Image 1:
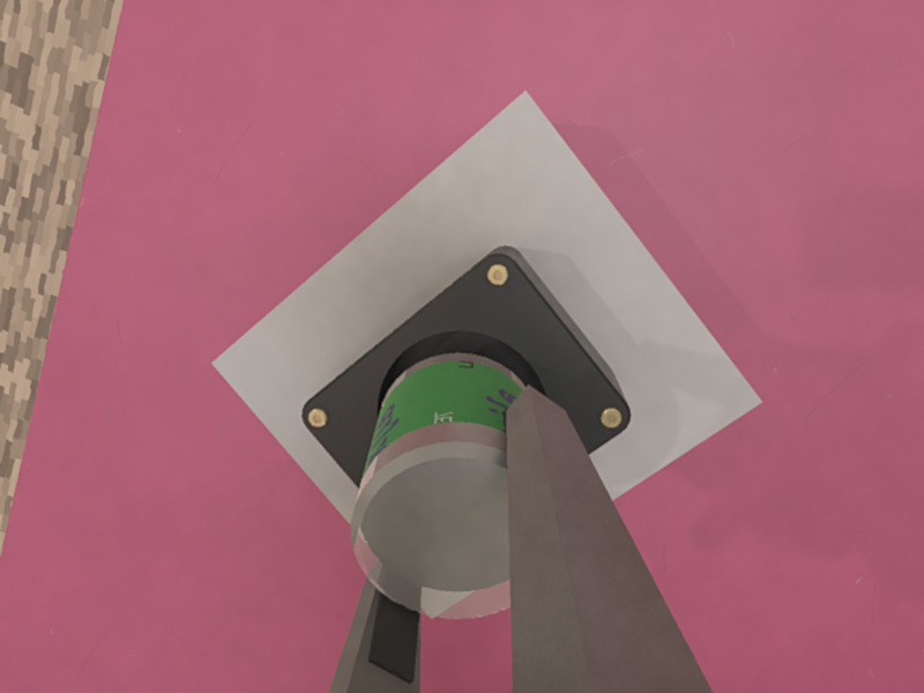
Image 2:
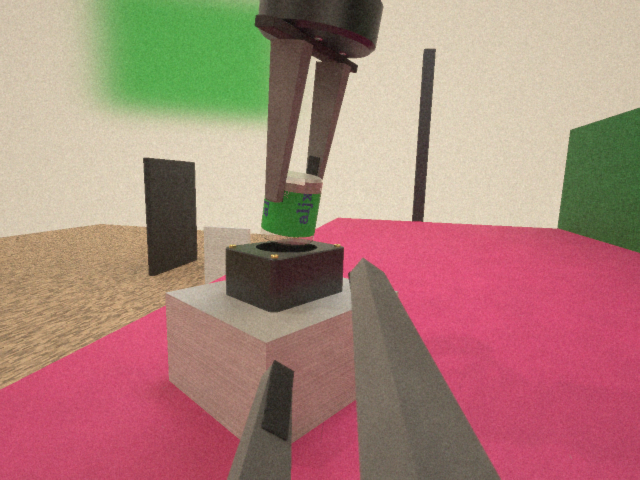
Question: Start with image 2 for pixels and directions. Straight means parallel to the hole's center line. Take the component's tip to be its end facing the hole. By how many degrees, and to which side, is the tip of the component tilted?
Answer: 7° to the left
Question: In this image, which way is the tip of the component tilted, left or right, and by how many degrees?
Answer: Left, 7 degrees
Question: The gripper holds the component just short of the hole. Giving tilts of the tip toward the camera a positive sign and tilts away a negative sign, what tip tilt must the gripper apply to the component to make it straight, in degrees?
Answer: +8°
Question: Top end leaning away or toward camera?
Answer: toward
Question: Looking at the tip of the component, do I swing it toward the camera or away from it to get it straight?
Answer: Toward
